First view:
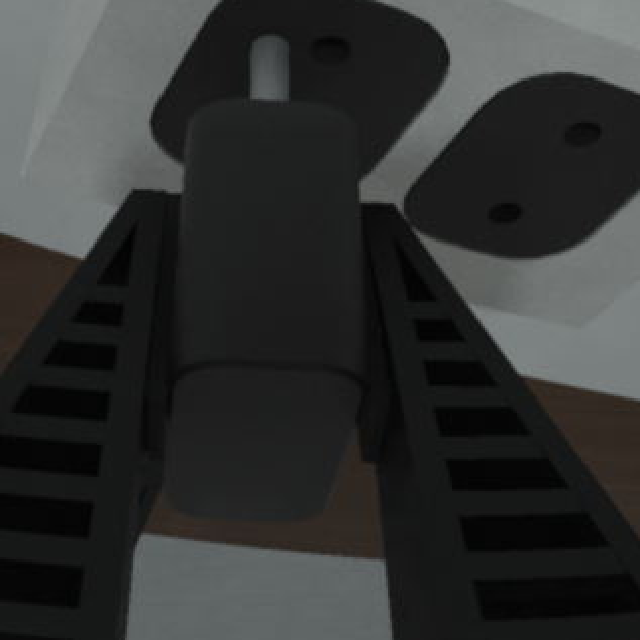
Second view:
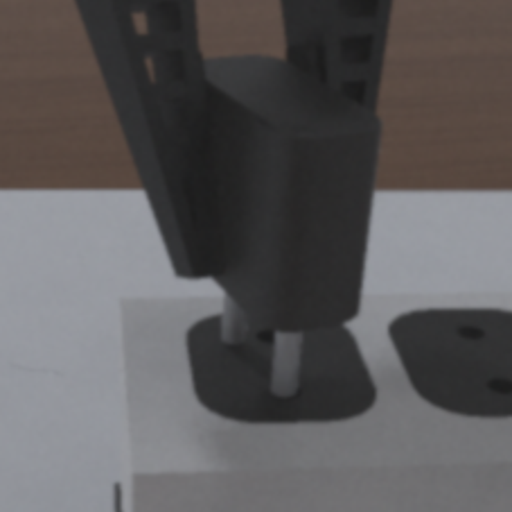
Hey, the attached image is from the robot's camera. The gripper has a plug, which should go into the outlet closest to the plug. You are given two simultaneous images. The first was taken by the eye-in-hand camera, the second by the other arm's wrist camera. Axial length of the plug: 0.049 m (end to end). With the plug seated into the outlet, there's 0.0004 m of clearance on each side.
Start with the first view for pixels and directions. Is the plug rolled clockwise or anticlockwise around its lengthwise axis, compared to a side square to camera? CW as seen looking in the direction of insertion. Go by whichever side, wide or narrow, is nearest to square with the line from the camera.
Clockwise

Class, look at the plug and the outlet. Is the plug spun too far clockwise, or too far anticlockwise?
anticlockwise

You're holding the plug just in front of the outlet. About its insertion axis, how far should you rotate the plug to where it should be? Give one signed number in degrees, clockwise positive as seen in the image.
+20°

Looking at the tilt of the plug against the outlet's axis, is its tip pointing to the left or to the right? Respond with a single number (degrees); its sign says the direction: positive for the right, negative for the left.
-1

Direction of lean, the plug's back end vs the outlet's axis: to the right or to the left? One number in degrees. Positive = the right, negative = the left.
1

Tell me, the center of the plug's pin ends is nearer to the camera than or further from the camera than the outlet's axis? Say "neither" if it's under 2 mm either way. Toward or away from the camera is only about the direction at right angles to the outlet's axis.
neither

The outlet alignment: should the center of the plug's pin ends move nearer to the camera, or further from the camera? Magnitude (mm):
0.4 mm further
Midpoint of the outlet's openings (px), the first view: (295, 99)
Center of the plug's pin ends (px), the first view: (264, 98)
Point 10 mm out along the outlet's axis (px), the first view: (295, 160)
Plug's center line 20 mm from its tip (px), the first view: (261, 228)
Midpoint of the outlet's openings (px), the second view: (278, 362)
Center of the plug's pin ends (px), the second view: (257, 365)
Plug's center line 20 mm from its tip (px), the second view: (265, 260)
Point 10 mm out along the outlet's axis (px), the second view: (281, 311)
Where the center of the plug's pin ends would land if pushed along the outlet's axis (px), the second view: (257, 367)
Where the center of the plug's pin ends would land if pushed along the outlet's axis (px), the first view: (264, 96)
